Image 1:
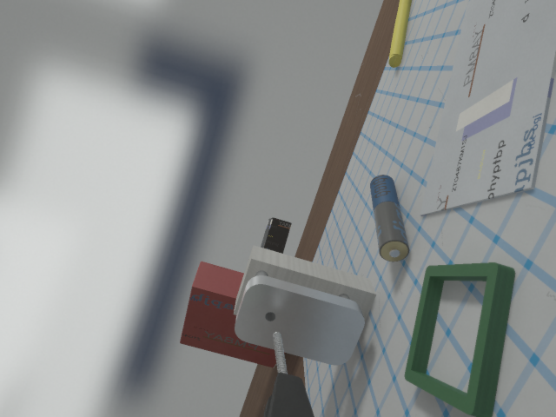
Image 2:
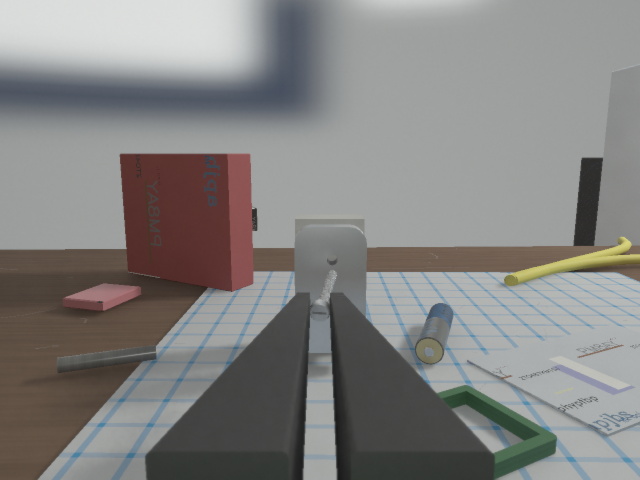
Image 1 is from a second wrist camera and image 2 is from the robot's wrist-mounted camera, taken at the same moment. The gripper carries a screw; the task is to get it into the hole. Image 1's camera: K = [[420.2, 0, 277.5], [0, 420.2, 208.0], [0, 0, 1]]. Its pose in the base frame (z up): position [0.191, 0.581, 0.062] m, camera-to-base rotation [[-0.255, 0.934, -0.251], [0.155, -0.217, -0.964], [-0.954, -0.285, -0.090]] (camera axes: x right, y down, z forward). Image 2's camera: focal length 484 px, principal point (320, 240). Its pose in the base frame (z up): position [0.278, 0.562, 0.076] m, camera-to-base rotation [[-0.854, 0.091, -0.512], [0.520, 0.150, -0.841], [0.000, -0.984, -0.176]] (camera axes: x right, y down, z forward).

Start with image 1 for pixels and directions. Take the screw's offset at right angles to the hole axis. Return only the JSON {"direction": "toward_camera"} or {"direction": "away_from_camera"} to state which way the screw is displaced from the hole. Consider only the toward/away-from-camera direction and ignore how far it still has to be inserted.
{"direction": "away_from_camera"}
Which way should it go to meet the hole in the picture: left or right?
Left
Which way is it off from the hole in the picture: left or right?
Right
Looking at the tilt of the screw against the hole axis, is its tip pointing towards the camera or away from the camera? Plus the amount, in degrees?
towards, 12 deg
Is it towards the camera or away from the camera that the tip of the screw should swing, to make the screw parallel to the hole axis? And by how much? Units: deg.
away, 12 deg
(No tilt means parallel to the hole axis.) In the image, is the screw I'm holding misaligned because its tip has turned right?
No
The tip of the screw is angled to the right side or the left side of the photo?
It is angled to the left side.
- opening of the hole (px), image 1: (270, 316)
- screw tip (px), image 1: (276, 334)
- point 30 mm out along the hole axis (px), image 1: (268, 372)
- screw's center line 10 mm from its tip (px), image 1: (280, 358)
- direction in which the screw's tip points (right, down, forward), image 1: [-0.11, -0.49, 0.87]
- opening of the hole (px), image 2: (332, 259)
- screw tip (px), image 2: (332, 274)
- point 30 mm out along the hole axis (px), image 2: (334, 283)
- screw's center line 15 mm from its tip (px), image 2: (325, 294)
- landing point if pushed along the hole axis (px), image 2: (331, 267)
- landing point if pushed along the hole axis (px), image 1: (277, 318)
